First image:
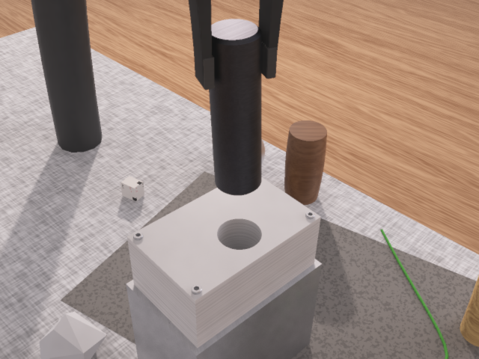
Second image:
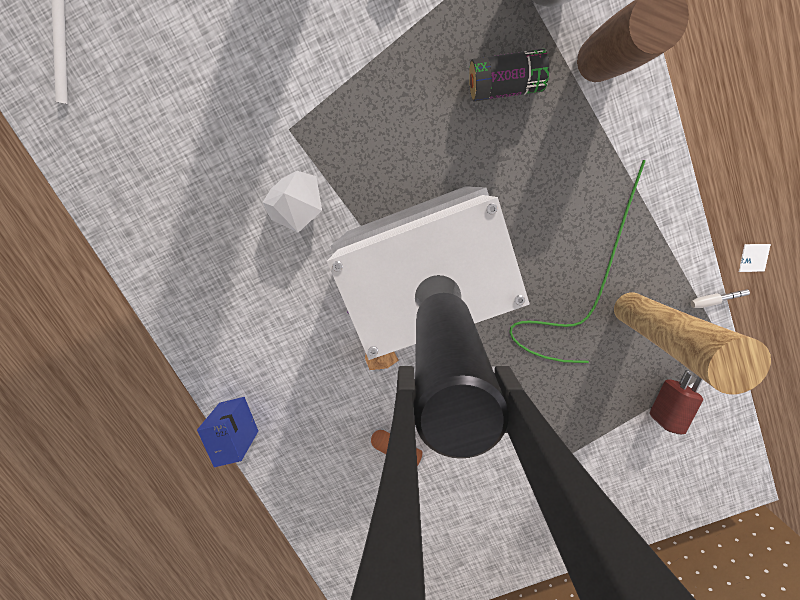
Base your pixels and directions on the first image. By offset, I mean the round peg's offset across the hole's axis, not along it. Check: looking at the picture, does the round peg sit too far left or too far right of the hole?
Too far left
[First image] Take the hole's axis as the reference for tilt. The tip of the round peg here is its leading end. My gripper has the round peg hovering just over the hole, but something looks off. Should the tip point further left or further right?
Further left.
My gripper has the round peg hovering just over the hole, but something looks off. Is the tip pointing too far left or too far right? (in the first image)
Too far right.
